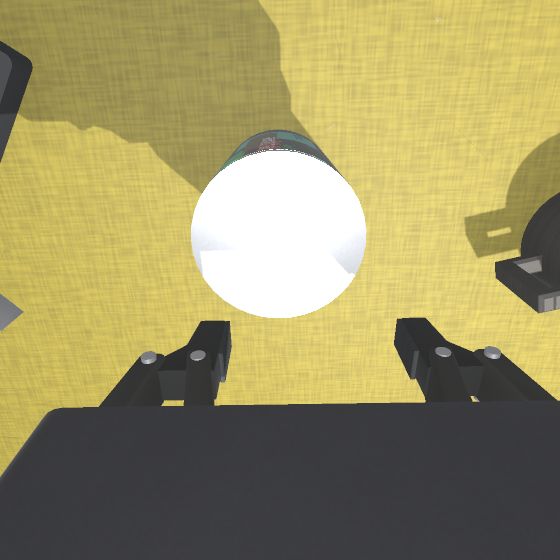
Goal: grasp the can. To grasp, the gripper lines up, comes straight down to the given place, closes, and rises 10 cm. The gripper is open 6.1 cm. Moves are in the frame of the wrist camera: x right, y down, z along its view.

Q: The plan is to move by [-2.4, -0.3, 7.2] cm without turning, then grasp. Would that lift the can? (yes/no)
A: no

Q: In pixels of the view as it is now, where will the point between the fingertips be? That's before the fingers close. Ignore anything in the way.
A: [258, 309]

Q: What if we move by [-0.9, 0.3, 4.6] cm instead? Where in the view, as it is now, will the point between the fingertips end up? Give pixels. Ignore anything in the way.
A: [286, 327]

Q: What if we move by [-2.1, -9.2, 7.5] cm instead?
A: [264, 150]
